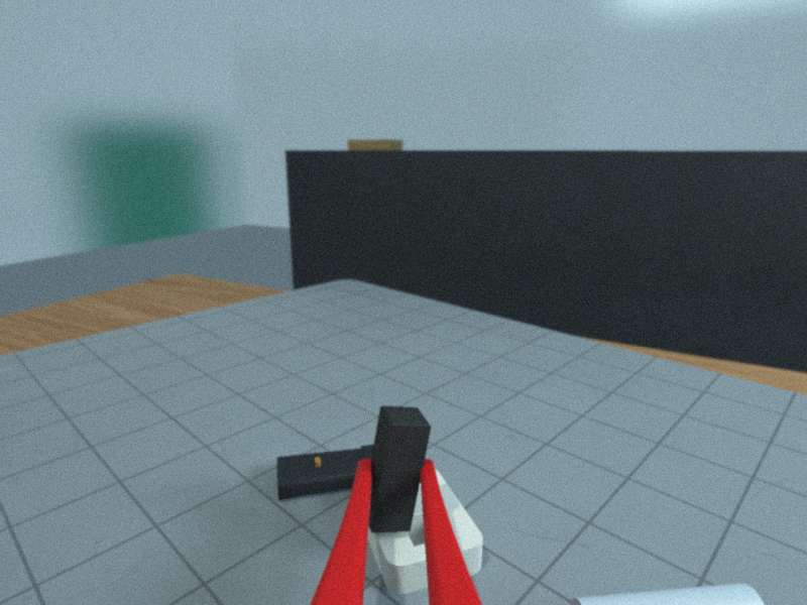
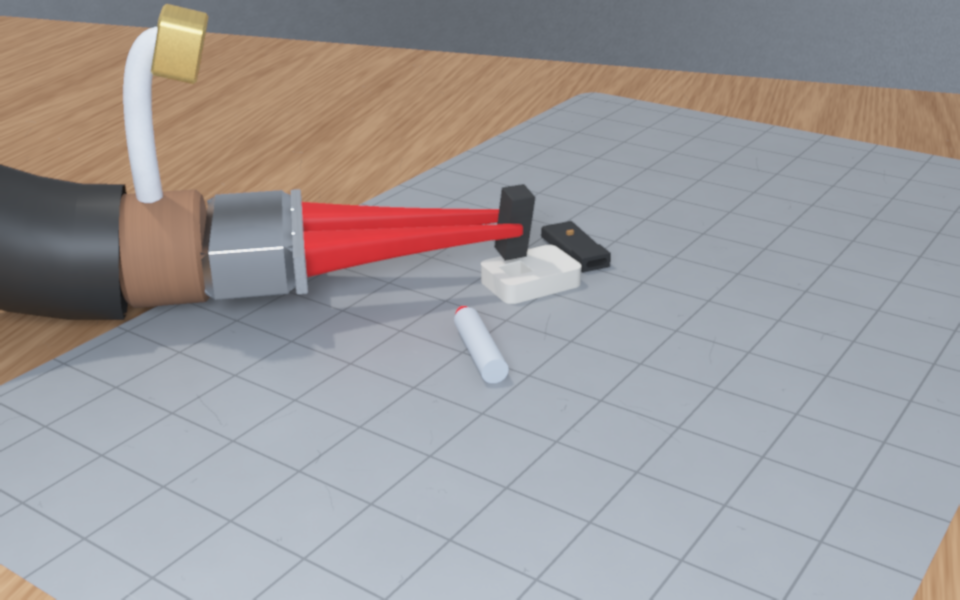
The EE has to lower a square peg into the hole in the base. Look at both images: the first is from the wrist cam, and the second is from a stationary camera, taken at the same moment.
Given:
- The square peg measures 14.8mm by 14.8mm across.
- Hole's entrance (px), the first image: [425, 526]
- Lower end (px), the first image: [385, 520]
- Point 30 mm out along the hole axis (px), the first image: [427, 457]
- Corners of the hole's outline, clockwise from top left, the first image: [400, 518], [436, 509], [452, 535], [413, 545]
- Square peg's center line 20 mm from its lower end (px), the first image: [394, 472]
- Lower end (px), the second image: [510, 252]
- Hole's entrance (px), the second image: [515, 268]
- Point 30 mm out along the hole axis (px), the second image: [515, 221]
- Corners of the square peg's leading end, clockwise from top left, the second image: [495, 248], [515, 245], [525, 257], [505, 260]
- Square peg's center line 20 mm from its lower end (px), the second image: [514, 224]
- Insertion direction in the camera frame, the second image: [0.01, 0.88, 0.47]
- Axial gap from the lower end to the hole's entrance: 3.1 mm
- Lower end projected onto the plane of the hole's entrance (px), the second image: [510, 257]
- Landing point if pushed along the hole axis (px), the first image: [385, 527]
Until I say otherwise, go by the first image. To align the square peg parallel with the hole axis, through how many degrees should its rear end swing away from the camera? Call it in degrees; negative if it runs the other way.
-5
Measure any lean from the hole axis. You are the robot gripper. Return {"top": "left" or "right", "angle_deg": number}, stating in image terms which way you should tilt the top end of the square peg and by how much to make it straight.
{"top": "left", "angle_deg": 10}
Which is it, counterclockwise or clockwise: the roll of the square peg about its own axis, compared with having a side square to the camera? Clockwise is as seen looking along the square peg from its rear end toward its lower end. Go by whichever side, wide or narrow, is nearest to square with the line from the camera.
Counterclockwise
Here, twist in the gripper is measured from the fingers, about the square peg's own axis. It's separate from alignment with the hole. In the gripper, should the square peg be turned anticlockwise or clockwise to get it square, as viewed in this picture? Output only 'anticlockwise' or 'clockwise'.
clockwise
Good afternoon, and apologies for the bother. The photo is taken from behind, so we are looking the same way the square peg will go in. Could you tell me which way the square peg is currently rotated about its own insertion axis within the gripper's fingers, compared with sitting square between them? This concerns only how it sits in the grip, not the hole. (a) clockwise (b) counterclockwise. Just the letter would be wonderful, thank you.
b
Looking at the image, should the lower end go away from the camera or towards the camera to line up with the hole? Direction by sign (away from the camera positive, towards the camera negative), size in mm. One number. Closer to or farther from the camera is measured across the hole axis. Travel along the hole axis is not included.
0.8
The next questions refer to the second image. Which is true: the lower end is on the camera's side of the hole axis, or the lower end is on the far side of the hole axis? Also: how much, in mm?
14.7 mm to the far side
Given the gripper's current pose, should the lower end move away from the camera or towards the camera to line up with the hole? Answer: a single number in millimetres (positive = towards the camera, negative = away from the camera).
14.7
